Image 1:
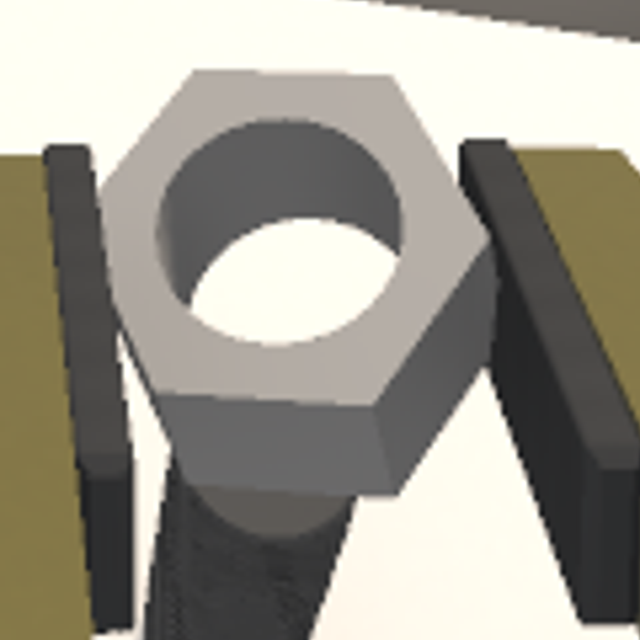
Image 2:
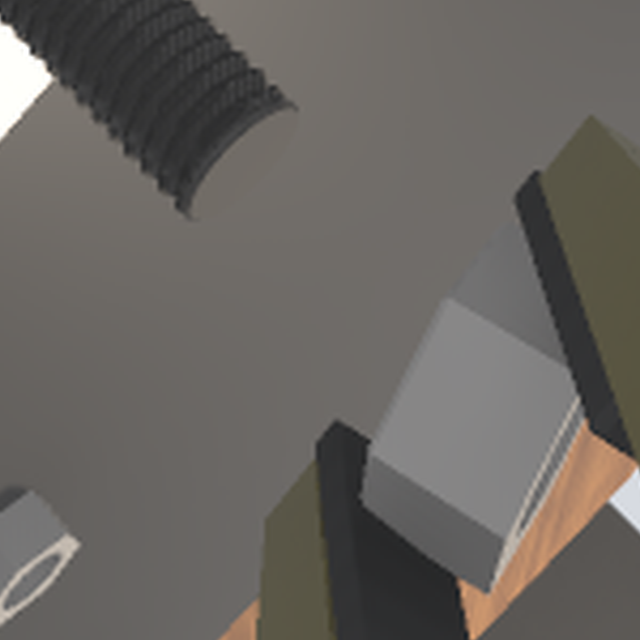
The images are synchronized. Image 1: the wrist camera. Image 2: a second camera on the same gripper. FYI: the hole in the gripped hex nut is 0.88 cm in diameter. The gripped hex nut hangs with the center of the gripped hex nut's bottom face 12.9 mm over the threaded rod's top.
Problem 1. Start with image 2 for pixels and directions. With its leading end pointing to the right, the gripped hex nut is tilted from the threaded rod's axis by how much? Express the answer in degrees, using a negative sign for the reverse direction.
-15
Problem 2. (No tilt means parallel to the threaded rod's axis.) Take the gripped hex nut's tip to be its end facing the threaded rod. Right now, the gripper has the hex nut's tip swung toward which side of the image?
Left
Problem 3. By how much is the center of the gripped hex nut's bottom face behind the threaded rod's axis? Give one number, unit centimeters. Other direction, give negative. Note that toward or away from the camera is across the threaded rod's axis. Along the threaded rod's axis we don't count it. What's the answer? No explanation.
0.0
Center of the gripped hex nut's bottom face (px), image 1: [304, 326]
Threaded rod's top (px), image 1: [270, 443]
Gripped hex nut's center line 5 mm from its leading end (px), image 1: [285, 254]
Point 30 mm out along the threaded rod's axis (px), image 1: [350, 114]
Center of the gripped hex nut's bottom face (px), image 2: [430, 363]
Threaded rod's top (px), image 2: [245, 165]
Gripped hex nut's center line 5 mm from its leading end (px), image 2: [527, 422]
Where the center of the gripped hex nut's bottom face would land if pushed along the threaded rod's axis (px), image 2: [241, 167]
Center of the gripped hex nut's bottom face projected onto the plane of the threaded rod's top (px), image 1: [273, 449]
